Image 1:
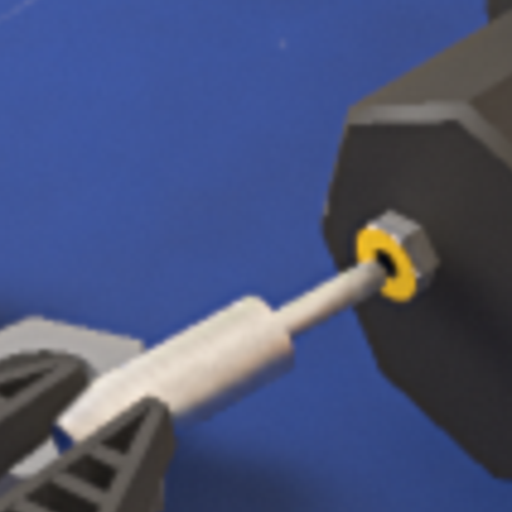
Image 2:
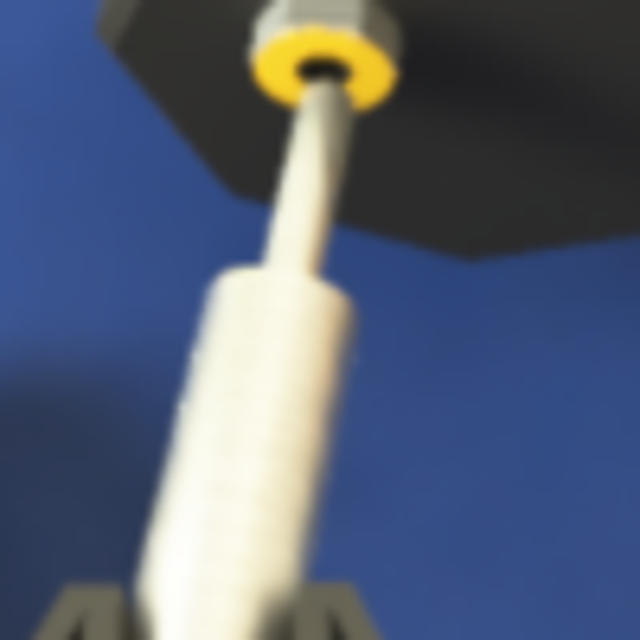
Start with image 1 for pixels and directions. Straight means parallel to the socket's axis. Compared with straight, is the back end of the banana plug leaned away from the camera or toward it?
Away from the camera
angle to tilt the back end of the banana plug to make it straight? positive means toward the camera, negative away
+4°
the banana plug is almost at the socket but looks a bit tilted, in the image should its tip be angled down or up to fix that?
its tip should be angled up.
